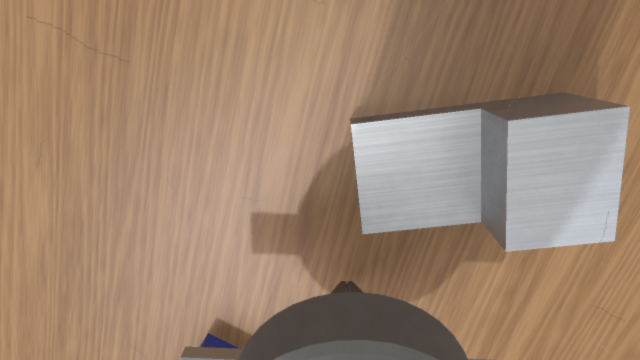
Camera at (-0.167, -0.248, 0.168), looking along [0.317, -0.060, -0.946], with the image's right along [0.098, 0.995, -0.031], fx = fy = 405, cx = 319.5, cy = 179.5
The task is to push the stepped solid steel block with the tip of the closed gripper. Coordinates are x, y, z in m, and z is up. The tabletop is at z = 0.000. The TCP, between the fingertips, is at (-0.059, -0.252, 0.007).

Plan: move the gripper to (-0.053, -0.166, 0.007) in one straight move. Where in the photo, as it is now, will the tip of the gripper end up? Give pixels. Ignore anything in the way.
(535, 289)

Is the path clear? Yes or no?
Yes

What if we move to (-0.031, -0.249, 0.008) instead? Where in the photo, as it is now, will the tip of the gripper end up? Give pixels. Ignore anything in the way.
(356, 340)

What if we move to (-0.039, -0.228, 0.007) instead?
(399, 322)

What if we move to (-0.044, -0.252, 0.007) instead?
(348, 317)

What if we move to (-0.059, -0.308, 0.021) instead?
(218, 317)
